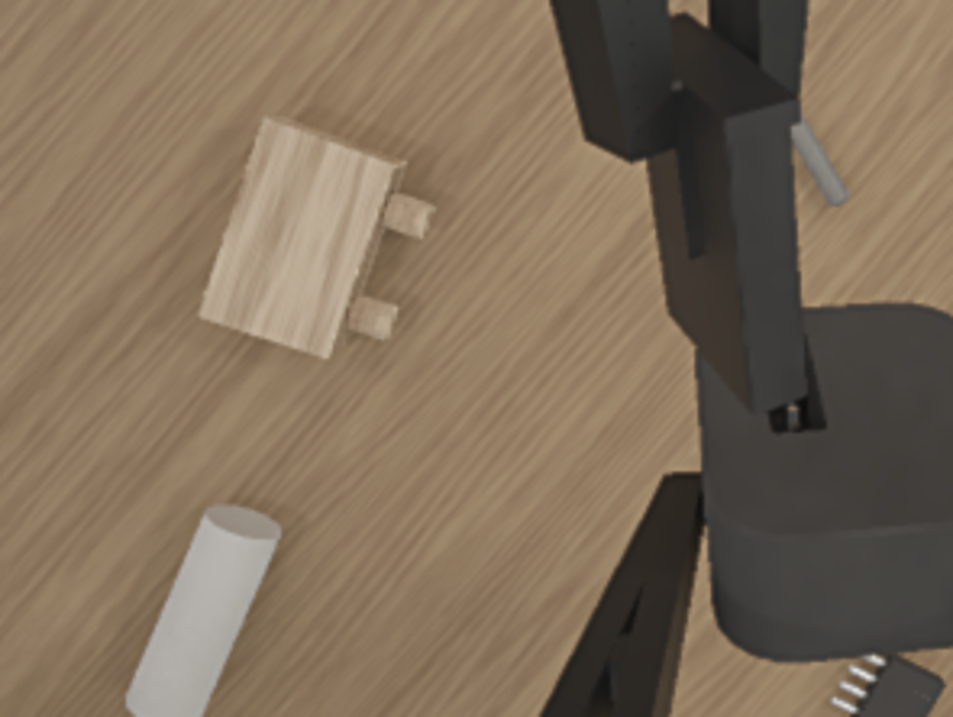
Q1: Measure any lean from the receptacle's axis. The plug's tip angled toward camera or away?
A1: away
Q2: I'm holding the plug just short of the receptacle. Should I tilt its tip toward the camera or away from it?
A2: Toward the camera.
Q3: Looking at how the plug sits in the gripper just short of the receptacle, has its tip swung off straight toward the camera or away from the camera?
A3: Its tip has swung 4° away from the camera.
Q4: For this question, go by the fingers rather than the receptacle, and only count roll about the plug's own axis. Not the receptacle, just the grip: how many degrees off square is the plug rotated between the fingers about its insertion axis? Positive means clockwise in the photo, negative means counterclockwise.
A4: 15°
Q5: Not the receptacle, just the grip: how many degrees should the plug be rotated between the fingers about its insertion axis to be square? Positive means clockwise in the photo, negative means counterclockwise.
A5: -15°
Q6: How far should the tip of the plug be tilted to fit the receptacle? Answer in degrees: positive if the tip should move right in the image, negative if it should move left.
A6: -3°
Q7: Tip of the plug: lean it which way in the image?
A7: Left
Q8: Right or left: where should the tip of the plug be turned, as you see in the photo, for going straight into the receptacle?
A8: left
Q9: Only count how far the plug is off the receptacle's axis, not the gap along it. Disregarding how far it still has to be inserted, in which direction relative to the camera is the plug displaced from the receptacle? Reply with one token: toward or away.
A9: toward
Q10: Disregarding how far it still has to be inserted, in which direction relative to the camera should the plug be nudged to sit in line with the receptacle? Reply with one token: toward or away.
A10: away
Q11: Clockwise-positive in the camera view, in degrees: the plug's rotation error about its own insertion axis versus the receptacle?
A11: -22°
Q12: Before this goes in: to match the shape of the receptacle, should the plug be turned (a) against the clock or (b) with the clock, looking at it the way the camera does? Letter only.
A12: b
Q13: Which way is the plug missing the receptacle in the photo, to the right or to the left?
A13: It's missing it to the left.
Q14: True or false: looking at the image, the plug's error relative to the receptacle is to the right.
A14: False
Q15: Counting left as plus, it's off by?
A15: 5.3 mm
